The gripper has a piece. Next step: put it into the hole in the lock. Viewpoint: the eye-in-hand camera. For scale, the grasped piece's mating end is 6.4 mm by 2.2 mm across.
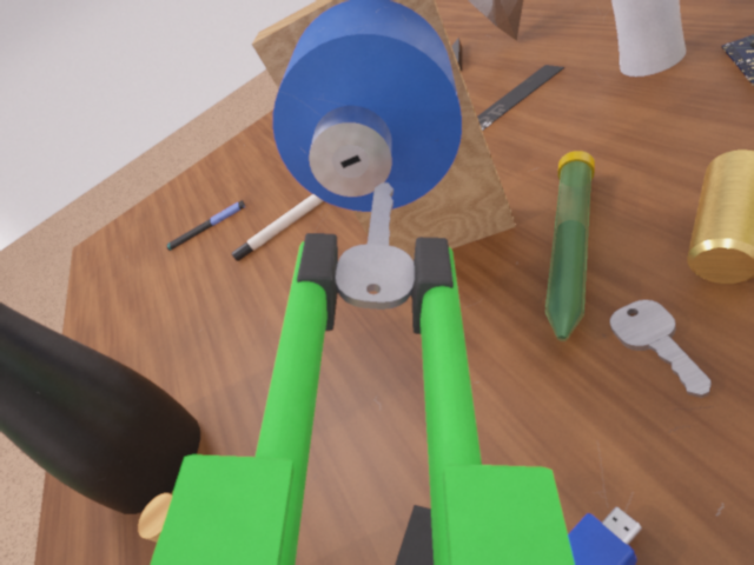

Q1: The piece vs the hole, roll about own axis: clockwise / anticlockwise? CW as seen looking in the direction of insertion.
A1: clockwise

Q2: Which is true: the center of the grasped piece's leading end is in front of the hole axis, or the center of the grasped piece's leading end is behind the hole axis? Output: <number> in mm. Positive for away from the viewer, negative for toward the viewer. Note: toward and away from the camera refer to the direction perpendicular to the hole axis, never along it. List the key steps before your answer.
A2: Leading end at [385, 185], hole at [350, 161]
Gap along the axis ≈ 7.3 mm
Pushed straight in, it lands at [385, 174]
Its miss has a component of 10.1 px away from the viewer
Scale that way ≈ 2.61 px/mm
Offset = 10.1 / 2.61 = 3.9 mm
Answer: +3.9

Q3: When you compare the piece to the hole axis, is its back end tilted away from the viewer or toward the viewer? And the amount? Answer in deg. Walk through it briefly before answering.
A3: Leading end at [385, 185]
50 mm back along its center line: [372, 300]
If it were straight, that would be at [383, 289]
The difference has a component of 12.9 px away from the viewer
At about 2.73 px/mm, that's 12.9 / 2.73 = 4.7 mm
Its back end leans asin(4.7 / 50) = 5° that way, so its leading end points toward the viewer
Answer: away, 5°

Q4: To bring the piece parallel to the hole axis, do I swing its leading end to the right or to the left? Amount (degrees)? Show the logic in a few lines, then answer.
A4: Leading end at [385, 185]
50 mm back along its center line: [372, 300]
If it were straight, that would be at [383, 289]
The difference has a component of 9.3 px to the left
At about 3.79 px/mm, that's 9.3 / 3.79 = 2.5 mm
Its back end leans asin(2.5 / 50) = 3° that way, so its leading end points to the right
Answer: left, 3°
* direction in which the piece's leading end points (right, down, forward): [0.08, -0.74, 0.67]
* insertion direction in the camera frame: [0.02, -0.68, 0.74]
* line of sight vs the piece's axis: 37°
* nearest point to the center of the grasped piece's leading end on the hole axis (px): [349, 172]
